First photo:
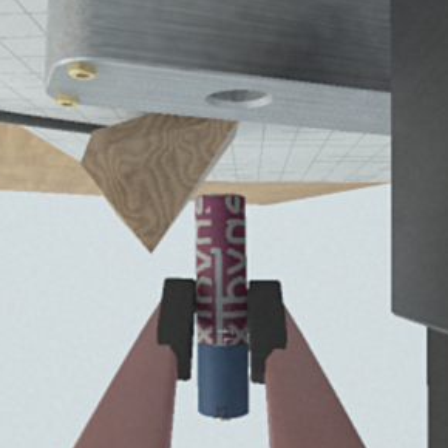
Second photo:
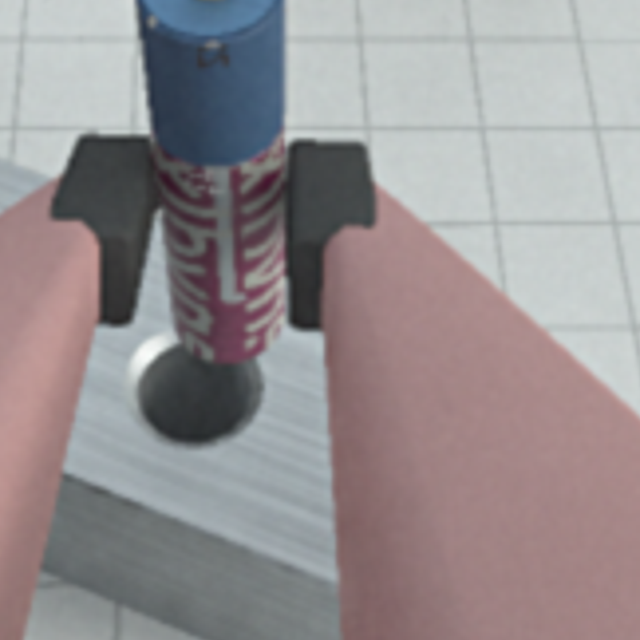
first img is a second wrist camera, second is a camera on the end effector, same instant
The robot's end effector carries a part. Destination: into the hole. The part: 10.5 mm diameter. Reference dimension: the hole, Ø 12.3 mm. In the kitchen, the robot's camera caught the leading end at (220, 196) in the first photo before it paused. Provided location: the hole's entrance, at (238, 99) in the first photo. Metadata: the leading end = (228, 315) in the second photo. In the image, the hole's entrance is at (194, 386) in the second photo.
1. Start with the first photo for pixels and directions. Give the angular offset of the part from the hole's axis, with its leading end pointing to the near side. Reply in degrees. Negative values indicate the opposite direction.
1

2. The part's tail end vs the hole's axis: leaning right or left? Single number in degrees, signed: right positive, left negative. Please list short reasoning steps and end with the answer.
Leading end at (220, 196)
30 mm back along its center line: (222, 342)
If it were straight, that would be at (217, 342)
The difference has a component of 5.4 px right
At about 4.94 px/mm, that's 5.4 / 4.94 = 1.1 mm
Its tail end leans asin(1.1 / 30) = 2° that way, so its leading end points left
Answer: 2

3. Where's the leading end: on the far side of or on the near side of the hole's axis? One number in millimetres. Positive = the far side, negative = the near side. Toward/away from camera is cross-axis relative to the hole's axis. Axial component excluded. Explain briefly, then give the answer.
The first photo: leading end at (220, 196), hole at (238, 99)
The second photo: leading end at (228, 315), hole at (194, 386)
Let g be the gap along the axis, d the offset away from the first photo's camera, and s the offset to the right in the first photo
s ≈ -3.6 mm
In the first photo it looks 19.6 mm out along the axis: 0.96 g + 0.27 d = 19.6
In the second photo it looks 6.3 mm out along the axis: 0.47 g + 0.88 d + 0.05 s = 6.3
Solving: g = 21.6 mm, d = -4.2 mm
Answer: -4.2
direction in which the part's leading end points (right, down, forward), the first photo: [-0.01, -1.00, 0.07]
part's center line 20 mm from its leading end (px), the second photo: (221, 188)
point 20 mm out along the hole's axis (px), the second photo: (191, 286)
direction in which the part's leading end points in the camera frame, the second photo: [-0.02, 0.59, 0.81]
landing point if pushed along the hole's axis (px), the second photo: (227, 420)
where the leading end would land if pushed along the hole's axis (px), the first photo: (222, 94)

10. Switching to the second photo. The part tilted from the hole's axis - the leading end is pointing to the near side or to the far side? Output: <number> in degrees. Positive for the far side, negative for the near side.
-1
